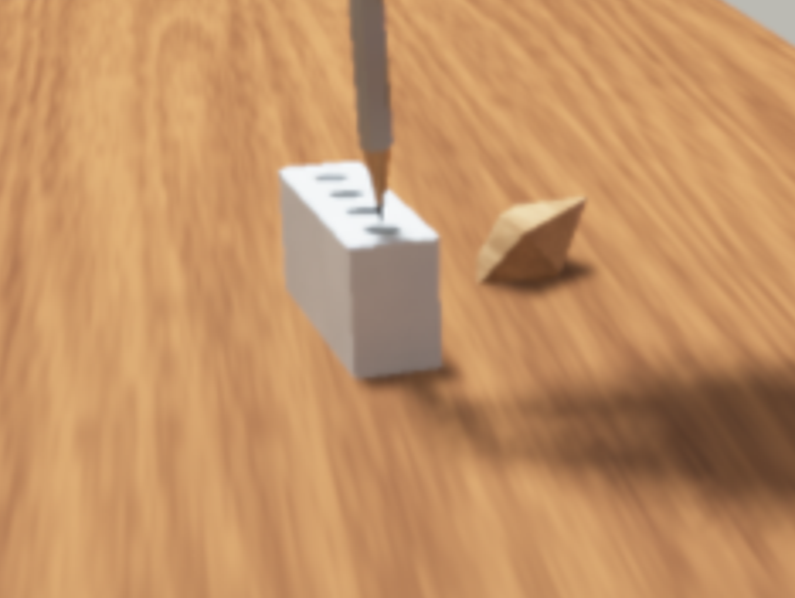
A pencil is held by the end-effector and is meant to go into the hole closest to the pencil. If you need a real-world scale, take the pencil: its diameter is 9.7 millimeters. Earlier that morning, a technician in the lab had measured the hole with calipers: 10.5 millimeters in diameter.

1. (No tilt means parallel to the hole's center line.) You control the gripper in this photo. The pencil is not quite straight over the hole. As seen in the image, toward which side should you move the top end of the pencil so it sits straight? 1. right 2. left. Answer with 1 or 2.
1

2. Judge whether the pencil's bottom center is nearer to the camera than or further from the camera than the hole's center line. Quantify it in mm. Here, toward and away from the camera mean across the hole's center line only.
Hard to tell from this view: probably between 4 mm nearer and 10 mm further. I'd look again from closer, or from another side.

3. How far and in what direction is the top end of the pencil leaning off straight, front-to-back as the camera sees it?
9° toward the camera

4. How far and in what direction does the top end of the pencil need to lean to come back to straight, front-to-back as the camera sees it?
9° away from the camera

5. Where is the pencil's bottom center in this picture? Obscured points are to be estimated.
(381, 221)

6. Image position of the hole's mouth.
(382, 228)

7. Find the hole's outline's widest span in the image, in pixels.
38 px

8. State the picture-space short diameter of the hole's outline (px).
11 px

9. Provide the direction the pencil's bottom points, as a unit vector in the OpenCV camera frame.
[0.01, 0.88, 0.47]

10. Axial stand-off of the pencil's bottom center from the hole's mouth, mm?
2 mm

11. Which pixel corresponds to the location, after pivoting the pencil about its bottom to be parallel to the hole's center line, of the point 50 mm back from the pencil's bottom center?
(374, 40)

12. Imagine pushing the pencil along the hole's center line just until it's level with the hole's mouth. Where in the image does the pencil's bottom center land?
(381, 227)
